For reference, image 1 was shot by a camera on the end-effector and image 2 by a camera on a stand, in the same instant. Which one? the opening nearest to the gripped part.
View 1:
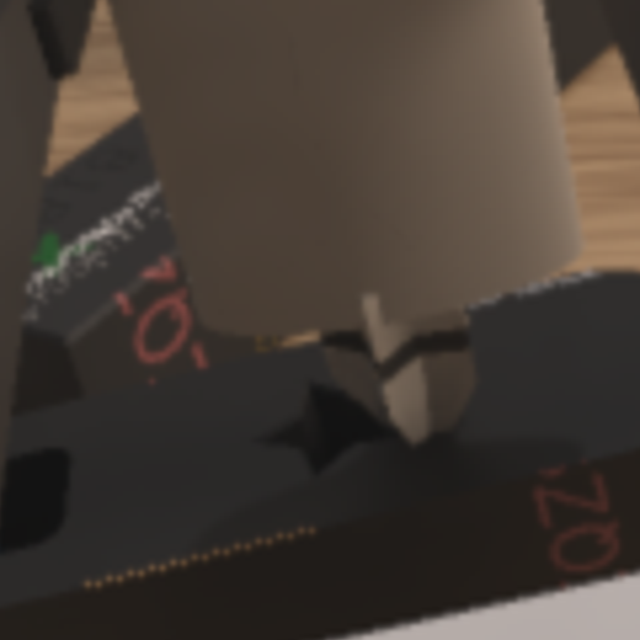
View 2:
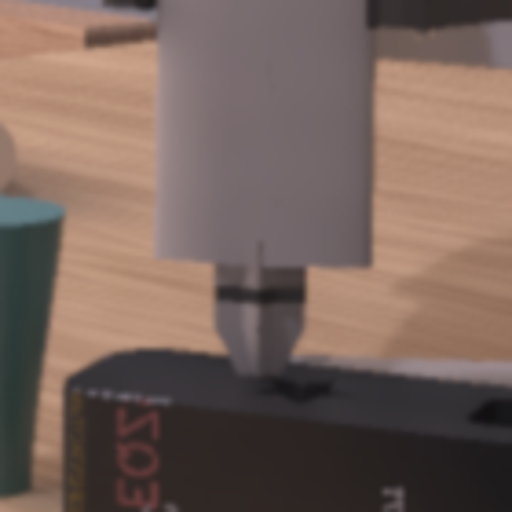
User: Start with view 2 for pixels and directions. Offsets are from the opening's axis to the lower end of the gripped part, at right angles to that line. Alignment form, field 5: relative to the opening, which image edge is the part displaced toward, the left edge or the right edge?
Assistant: Left edge
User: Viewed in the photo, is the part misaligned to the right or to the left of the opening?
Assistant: Left
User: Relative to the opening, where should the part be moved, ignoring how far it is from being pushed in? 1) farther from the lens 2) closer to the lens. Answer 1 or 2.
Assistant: 2
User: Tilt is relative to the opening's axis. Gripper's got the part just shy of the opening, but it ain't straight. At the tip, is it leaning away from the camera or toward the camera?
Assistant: Toward
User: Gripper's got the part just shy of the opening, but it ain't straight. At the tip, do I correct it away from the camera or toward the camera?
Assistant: Away
